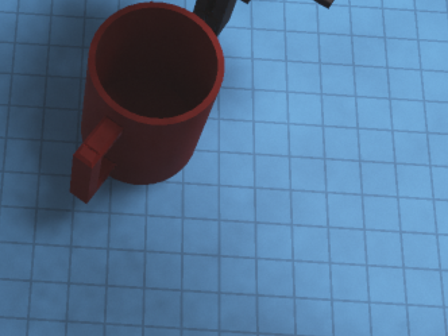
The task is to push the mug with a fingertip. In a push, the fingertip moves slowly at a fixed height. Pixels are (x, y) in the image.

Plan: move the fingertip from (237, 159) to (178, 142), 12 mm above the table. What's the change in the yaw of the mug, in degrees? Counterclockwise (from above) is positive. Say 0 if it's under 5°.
0
